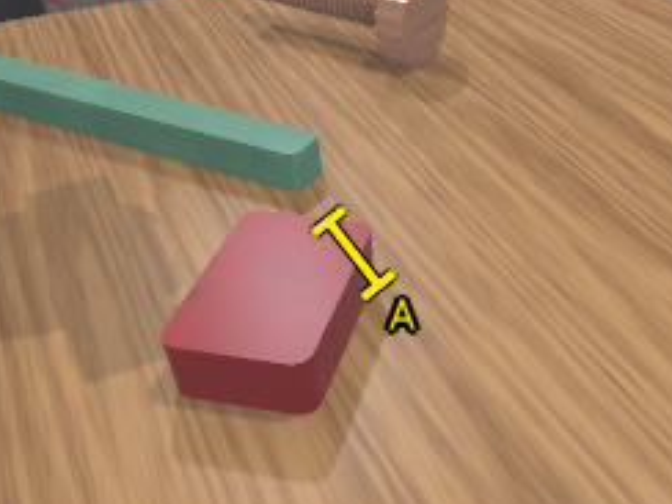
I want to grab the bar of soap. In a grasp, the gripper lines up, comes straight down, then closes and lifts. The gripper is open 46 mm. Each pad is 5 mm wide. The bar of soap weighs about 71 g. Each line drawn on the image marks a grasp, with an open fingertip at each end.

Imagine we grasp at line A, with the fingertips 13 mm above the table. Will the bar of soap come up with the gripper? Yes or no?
No
